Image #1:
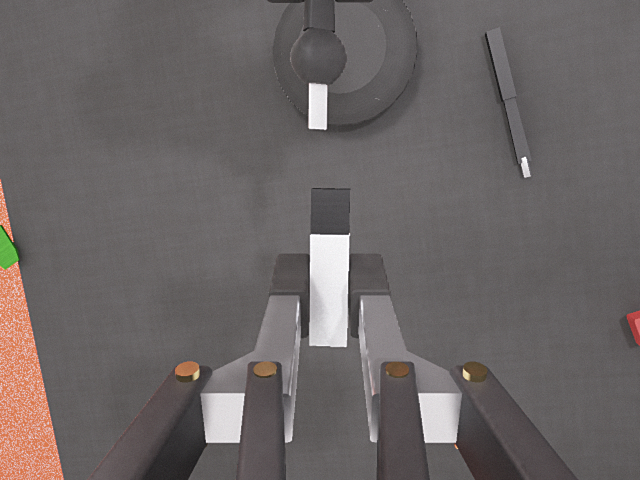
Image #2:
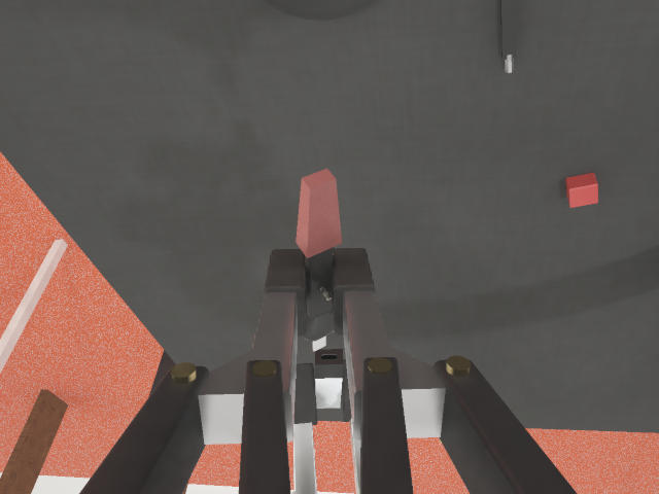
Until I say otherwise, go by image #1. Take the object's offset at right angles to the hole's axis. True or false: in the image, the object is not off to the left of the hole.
False
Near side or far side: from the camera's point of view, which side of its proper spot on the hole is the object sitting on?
Near side
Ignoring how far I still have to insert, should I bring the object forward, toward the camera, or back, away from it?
I should bring it back.
